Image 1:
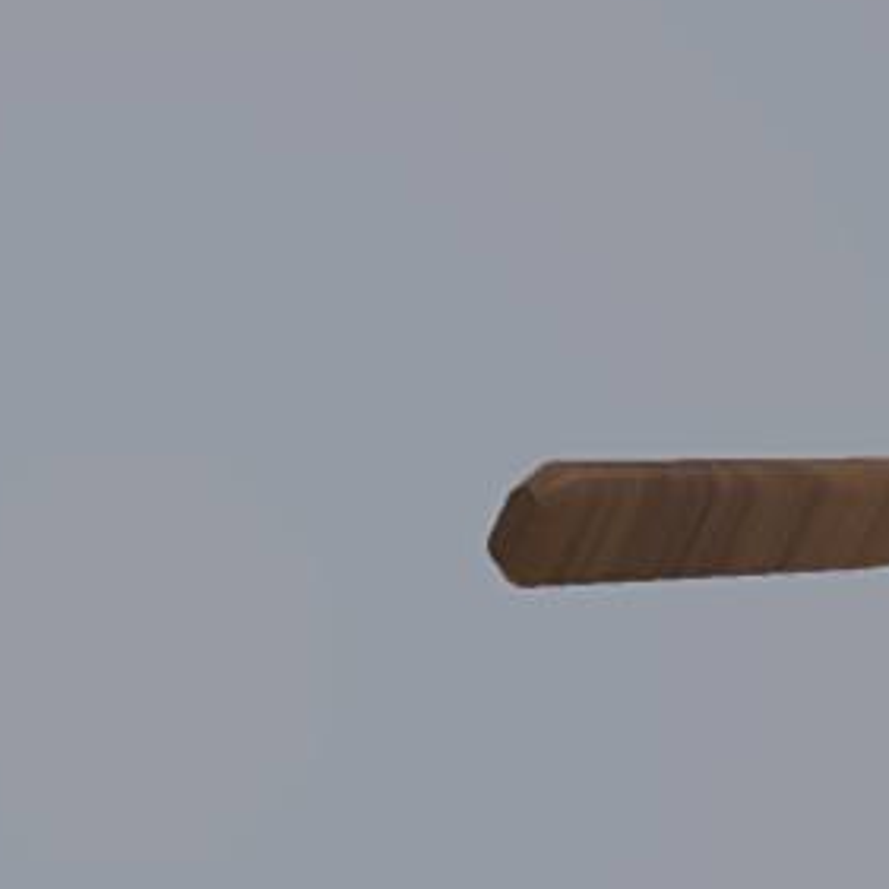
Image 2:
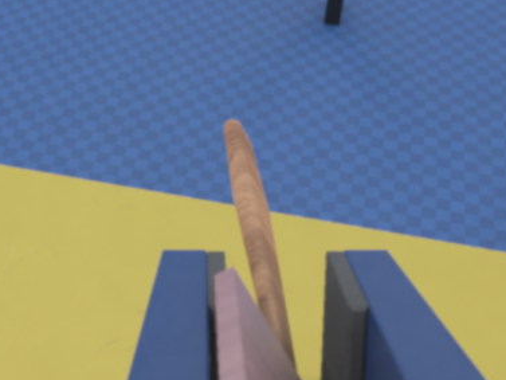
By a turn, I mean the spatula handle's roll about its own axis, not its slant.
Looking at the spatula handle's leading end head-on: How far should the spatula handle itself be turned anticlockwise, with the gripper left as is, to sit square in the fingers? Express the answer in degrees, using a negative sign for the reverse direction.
30
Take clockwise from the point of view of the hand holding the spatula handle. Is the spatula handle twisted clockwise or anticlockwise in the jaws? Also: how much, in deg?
Anticlockwise, 30 degrees
